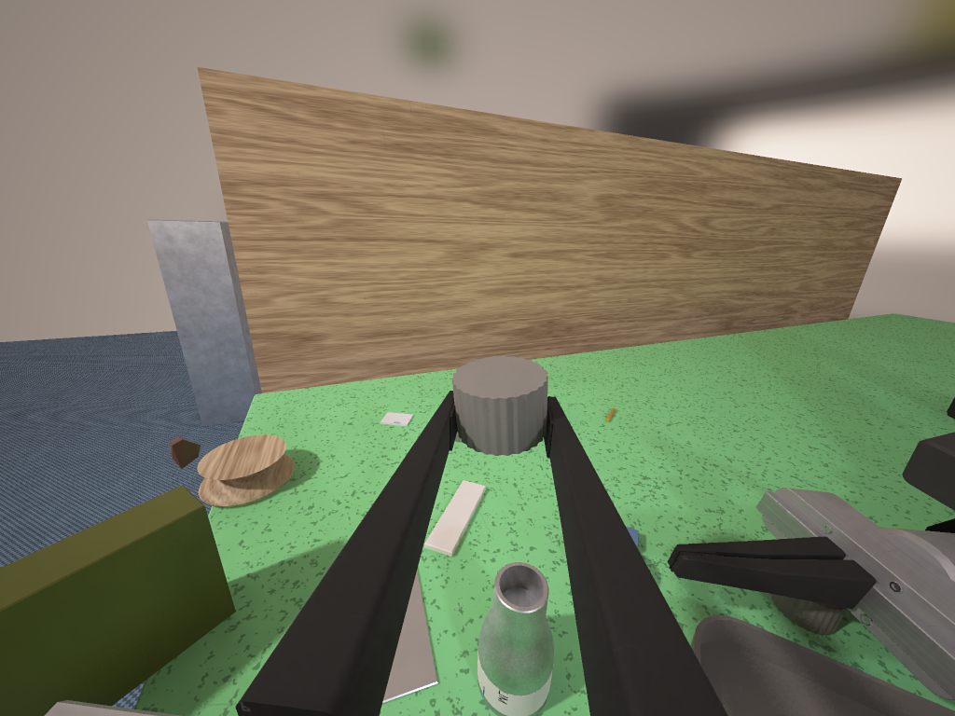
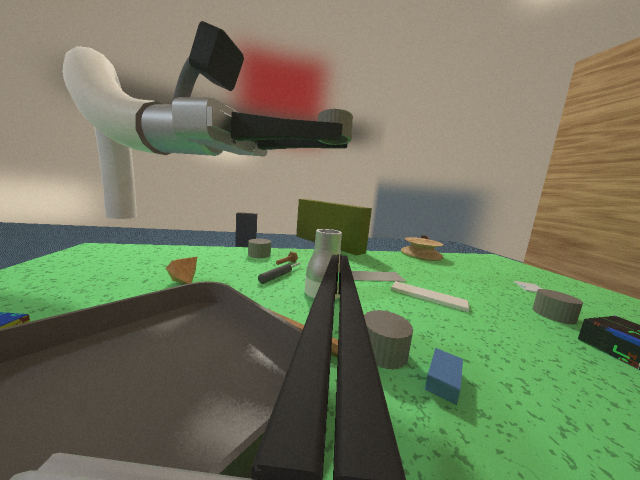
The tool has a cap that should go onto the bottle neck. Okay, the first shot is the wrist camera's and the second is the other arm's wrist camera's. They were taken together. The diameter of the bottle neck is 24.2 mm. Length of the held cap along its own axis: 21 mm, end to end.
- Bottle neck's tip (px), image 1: (521, 585)
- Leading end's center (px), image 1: (501, 427)
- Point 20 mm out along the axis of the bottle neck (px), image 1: (524, 551)
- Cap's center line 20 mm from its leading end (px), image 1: (499, 376)
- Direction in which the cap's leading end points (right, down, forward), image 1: [0.06, 0.92, 0.40]
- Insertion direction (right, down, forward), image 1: [-0.02, 0.94, 0.34]
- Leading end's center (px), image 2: (334, 139)
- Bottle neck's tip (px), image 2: (329, 231)
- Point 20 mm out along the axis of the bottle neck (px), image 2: (331, 209)
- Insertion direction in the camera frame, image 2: [-0.09, 0.98, 0.18]
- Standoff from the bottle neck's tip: 0.0831 m
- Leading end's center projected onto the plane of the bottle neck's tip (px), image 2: (326, 228)
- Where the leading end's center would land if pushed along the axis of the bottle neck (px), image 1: (492, 594)
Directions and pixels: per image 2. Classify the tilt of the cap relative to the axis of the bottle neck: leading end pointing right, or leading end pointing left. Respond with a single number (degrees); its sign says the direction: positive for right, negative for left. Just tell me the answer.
+3
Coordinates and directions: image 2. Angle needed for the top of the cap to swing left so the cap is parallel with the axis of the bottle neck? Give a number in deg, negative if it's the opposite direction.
-3
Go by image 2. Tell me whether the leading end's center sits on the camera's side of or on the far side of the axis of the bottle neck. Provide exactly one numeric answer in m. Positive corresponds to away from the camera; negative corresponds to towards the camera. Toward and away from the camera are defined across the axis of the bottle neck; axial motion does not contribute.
+0.0136
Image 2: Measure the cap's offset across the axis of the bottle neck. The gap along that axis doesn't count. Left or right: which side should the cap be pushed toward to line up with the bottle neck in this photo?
right
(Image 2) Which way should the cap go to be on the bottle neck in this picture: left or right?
right
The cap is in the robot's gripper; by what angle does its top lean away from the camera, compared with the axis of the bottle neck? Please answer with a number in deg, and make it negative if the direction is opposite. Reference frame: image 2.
+6
